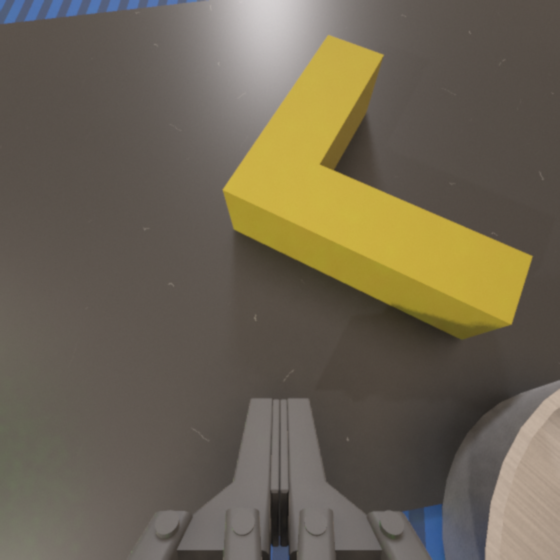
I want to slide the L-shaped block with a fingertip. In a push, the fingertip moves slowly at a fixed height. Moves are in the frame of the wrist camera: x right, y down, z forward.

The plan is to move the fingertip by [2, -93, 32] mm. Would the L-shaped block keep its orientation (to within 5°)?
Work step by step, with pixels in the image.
The push goes from [280, 424] to [285, 164].
In the image, it goes mostly up.
The center of mass is at [344, 192]. Projected to the push's height, it's at [349, 177].
The push's line passes left of the center of mass.
Pushing up, left of the center of mass, turns it clockwise.
Answer: No.

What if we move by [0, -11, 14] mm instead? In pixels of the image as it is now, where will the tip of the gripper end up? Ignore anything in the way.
[280, 376]

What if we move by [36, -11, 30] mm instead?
[368, 365]

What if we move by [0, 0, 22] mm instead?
[280, 400]

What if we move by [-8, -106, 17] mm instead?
[258, 114]
